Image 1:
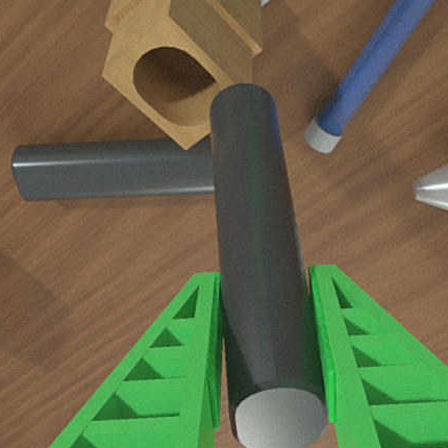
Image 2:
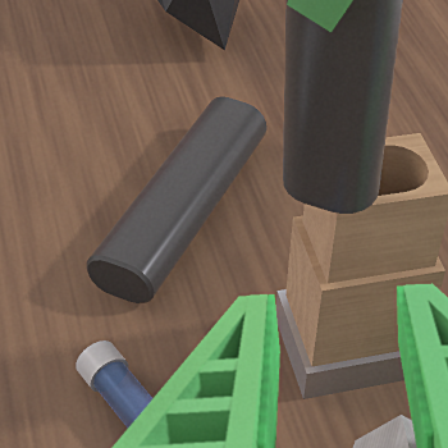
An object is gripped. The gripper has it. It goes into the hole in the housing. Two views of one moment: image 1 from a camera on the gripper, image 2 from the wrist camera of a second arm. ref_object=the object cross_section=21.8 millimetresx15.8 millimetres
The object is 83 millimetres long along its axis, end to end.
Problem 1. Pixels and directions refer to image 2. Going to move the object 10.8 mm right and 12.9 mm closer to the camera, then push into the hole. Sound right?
No. That move goes the wrong way. Swing the object's tail end 2° right and 4° farther from the camera, pivoting on its leading end. Roll it 37° counterclockwise, as seen from its tail end. Move the object 10.8 mm right and 12.9 mm farther from the camera. Then slide it straight in.
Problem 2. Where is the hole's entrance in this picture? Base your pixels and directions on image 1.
(177, 88)
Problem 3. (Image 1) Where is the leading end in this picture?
(243, 120)
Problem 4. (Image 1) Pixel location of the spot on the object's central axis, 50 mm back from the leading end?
(261, 272)
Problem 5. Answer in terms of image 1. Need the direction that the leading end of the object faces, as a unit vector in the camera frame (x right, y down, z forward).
[-0.06, -0.73, 0.68]
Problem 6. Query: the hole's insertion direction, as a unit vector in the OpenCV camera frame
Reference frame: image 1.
[0.02, -0.72, 0.69]
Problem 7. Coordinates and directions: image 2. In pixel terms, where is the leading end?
(330, 187)
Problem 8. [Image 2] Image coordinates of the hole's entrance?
(380, 169)
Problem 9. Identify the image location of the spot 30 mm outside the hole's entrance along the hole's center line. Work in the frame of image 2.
(400, 62)
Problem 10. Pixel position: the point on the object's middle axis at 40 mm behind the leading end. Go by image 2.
(341, 40)
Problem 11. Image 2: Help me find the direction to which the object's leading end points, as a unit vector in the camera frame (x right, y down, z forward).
[-0.02, 0.61, 0.79]
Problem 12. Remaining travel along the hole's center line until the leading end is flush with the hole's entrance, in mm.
3.9 mm
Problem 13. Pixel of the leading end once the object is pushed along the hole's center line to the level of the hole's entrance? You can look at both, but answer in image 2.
(328, 199)
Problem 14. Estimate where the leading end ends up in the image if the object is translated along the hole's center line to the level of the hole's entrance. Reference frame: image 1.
(243, 111)
